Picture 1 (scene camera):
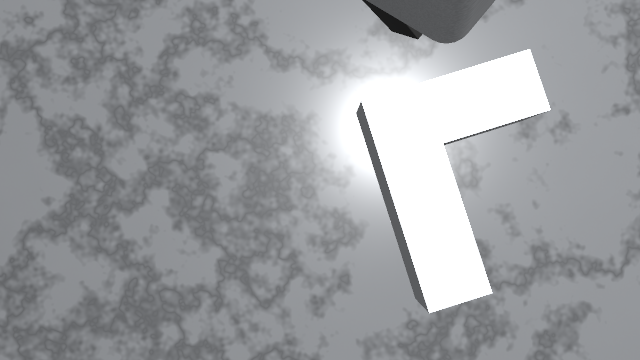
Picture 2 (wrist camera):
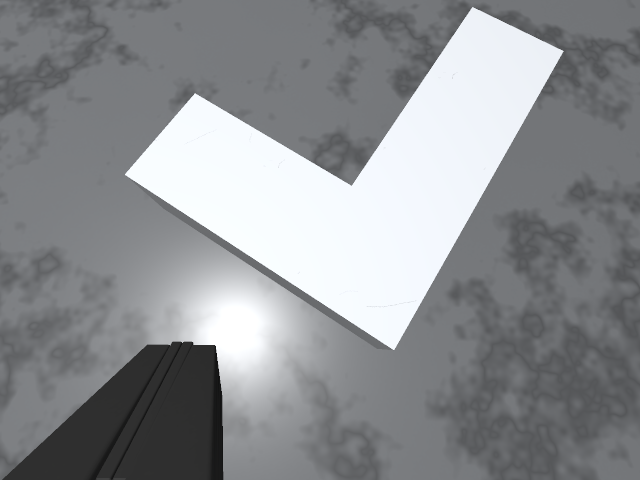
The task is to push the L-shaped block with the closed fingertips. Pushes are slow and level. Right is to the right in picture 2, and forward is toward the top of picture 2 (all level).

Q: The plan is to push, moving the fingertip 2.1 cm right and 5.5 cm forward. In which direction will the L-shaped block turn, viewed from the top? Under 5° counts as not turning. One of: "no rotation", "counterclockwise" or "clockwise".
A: clockwise

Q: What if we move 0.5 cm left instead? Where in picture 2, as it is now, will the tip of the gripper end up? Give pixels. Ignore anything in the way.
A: (165, 367)

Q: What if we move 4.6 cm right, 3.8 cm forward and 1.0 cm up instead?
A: (373, 208)

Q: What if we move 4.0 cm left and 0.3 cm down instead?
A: (33, 366)

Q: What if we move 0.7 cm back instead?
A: (185, 396)

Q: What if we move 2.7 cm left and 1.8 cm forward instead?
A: (91, 293)
